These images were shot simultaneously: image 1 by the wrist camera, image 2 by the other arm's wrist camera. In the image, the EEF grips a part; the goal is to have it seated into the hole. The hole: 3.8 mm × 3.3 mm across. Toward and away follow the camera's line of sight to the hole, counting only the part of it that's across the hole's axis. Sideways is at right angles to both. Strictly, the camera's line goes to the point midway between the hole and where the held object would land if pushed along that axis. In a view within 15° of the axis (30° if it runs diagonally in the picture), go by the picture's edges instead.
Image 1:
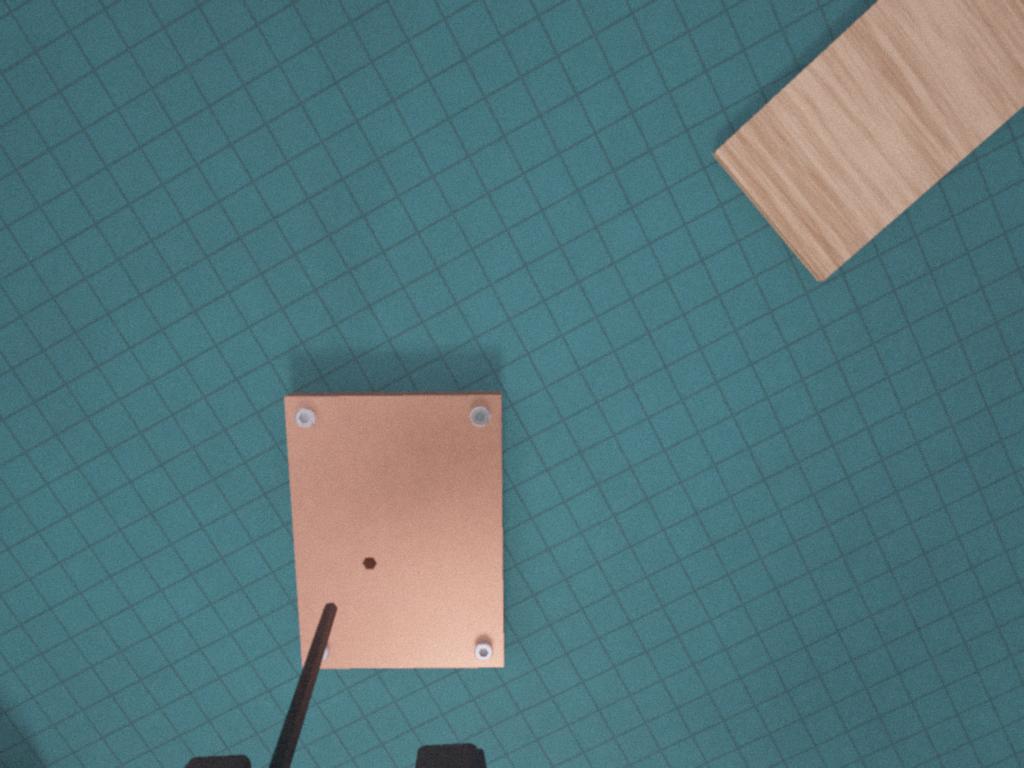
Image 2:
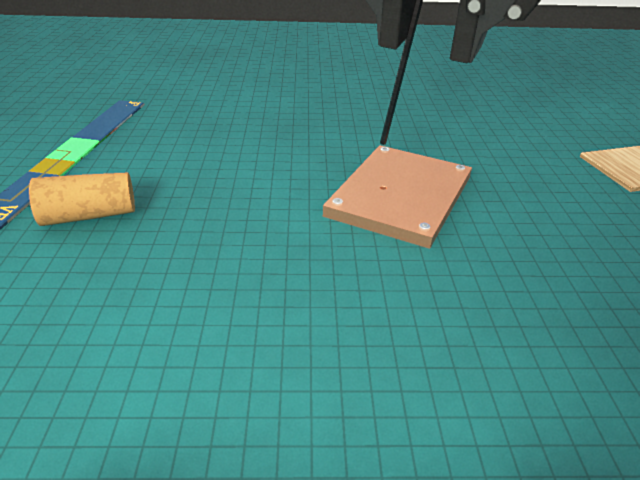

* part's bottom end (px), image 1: (330, 608)
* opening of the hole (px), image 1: (369, 563)
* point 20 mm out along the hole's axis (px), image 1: (349, 601)
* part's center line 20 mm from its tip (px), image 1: (313, 660)
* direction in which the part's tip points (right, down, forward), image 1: [-0.13, -0.14, 0.98]
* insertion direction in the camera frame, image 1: [0.00, -0.15, 0.99]
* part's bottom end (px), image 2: (382, 143)
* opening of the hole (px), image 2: (383, 187)
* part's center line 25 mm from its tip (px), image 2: (394, 97)
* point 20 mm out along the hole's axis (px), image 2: (387, 153)
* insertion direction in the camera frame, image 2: [-0.03, 0.81, 0.59]
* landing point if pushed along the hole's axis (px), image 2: (378, 185)
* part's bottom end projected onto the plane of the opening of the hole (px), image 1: (357, 560)

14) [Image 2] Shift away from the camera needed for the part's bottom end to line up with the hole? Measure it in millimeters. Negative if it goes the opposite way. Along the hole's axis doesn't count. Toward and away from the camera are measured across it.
-1.8

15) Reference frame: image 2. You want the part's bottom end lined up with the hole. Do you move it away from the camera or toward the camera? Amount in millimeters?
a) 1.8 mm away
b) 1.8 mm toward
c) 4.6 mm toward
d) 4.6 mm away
b

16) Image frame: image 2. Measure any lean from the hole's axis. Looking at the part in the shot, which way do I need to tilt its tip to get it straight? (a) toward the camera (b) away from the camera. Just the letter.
a

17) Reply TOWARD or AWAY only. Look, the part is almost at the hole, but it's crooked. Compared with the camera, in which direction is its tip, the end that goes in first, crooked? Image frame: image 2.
AWAY

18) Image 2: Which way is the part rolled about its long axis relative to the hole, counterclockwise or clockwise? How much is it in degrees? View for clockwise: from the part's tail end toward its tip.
1.3 degrees counterclockwise

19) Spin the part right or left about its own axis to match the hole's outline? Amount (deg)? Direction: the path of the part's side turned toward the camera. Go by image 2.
1.3 degrees left

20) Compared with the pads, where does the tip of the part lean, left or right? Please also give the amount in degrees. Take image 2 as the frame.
6.0 degrees left

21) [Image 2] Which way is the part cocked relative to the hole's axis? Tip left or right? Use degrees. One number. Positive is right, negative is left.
-7.4

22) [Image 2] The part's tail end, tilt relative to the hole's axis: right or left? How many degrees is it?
7.4 degrees right
